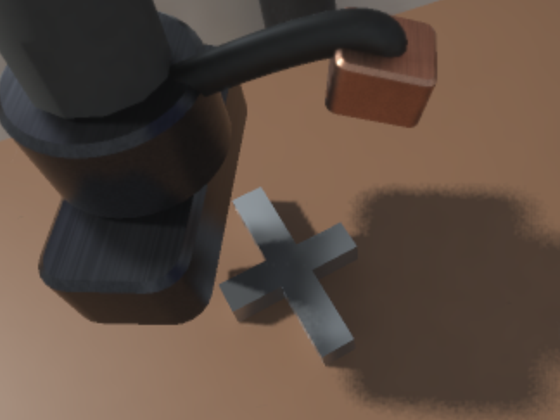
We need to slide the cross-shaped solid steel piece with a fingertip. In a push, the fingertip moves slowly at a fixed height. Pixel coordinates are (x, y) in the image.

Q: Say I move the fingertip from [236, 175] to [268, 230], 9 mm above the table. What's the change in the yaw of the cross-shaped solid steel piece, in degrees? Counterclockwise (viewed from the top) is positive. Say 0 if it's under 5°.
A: 0
